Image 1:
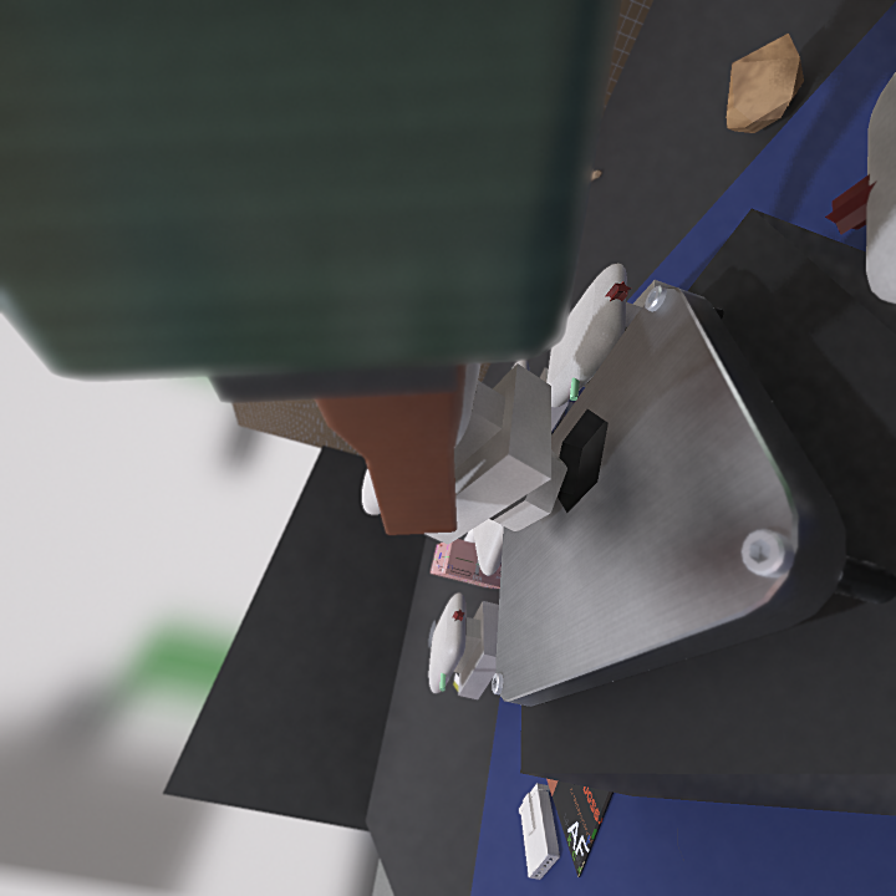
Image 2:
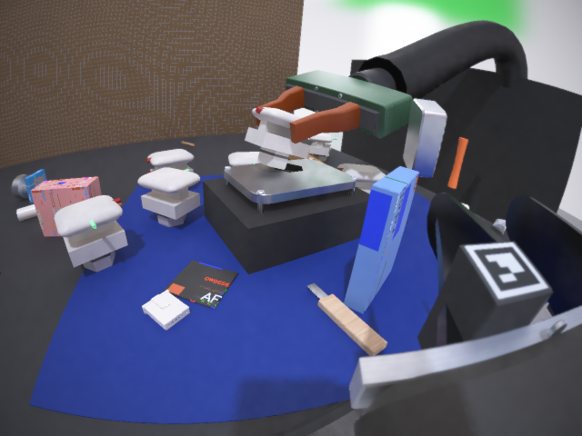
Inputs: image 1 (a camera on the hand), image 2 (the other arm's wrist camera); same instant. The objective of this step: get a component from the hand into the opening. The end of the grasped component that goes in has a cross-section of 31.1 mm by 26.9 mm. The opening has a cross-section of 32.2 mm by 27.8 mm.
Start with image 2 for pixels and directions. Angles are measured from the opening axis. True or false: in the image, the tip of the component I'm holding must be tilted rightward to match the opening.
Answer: True
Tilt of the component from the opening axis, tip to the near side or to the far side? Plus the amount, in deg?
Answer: 10.3° to the near side
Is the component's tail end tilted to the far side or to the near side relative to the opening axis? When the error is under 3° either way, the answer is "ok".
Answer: far side
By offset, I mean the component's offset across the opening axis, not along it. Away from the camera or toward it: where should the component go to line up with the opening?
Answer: Away from it
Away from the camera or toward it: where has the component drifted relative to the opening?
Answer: Toward it
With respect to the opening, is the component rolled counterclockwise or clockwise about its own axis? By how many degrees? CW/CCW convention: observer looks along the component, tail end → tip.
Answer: 0.9° clockwise
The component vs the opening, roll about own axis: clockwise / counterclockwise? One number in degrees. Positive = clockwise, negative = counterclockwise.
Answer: 0.9
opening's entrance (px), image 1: (577, 459)
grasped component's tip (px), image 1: (535, 489)
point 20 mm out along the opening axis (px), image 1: (513, 440)
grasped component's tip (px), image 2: (270, 164)
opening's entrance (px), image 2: (288, 167)
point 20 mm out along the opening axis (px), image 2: (290, 147)
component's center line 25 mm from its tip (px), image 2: (278, 139)
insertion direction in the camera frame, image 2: [-0.08, 0.89, 0.45]
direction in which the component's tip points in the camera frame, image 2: [-0.30, 0.92, 0.26]
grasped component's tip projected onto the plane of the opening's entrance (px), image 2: (270, 169)
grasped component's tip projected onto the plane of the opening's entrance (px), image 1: (547, 492)
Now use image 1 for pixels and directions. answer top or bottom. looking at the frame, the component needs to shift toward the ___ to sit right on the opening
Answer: top
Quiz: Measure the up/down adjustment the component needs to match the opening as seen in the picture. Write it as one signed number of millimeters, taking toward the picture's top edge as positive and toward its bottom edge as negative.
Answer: +12.5 mm
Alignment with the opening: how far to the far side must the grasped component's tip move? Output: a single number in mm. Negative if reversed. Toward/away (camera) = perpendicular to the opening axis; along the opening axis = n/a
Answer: -15.4
